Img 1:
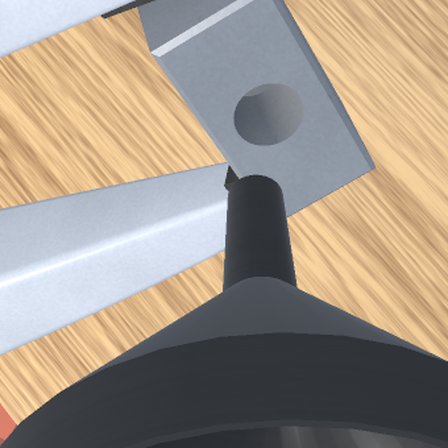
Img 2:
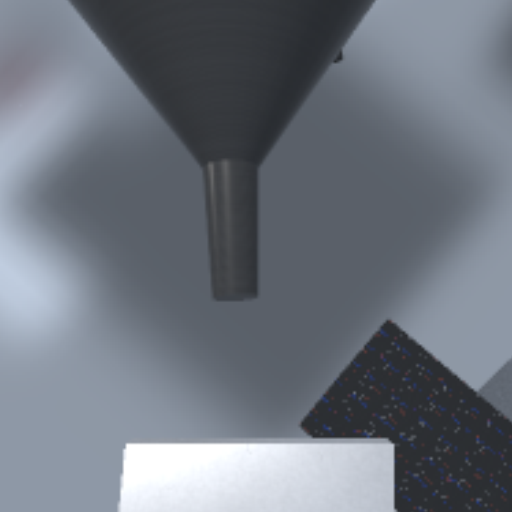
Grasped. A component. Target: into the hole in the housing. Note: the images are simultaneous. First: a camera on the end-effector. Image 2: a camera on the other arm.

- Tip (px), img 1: [255, 197]
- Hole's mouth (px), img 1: [268, 115]
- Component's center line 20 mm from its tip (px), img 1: [259, 287]
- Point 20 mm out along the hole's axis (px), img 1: [297, 183]
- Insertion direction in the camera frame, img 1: [-0.22, -0.63, 0.74]
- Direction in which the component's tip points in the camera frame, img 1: [-0.04, -0.66, 0.75]
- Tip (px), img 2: [235, 297]
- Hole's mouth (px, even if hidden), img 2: [261, 445]
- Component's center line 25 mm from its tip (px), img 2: [230, 161]
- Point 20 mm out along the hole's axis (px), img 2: [265, 332]
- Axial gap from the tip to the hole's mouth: 24.8 mm
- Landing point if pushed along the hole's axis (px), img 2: [227, 441]
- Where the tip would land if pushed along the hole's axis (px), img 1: [223, 110]
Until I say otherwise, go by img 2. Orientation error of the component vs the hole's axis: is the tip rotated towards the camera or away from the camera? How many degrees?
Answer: 9.2 degrees away
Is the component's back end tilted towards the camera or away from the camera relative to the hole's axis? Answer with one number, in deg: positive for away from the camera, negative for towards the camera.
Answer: -9.2
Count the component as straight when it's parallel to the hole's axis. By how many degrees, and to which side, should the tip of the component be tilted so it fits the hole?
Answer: 4.9° to the left
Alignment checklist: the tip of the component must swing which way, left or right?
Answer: left
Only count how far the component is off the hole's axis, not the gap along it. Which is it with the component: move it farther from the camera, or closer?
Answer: Move it farther from the camera, 5.3 mm.
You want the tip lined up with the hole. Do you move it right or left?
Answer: Right
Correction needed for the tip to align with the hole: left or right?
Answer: Right
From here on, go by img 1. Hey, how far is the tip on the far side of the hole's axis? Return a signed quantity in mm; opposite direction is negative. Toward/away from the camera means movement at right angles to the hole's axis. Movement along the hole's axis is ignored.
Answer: -4.1
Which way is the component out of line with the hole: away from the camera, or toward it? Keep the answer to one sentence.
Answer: It is out of line toward the camera.
